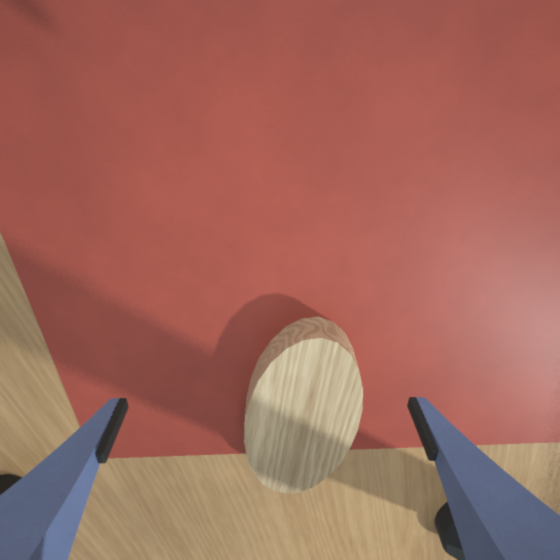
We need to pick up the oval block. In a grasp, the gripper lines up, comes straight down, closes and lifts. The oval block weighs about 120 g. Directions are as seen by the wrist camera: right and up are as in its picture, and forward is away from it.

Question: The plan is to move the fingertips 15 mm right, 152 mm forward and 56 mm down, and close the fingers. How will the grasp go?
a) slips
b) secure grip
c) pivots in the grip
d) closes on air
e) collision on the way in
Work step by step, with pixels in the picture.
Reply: Open fingertips: [233, 413] and [358, 413]
Their height above the table: 9 mm
Way in: clear.
The fingers overlap it by 13 mm from their tips.
Width at the pads: 77 mm
Once gripped, the pads press on it head-on.
Weight: about 120 g
Center of mass: [300, 414], 2 mm horizontally from the middle of where it's gripped
The pads can hold that.
Answer: b

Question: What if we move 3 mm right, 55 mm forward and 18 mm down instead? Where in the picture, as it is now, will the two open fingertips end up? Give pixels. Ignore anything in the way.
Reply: [181, 404] and [375, 403]

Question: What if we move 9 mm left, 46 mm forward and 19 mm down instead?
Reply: [148, 413] and [352, 412]

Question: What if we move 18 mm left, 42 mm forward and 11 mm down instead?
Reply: [125, 396] and [334, 396]

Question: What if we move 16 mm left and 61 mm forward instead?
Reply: [144, 361] and [332, 361]
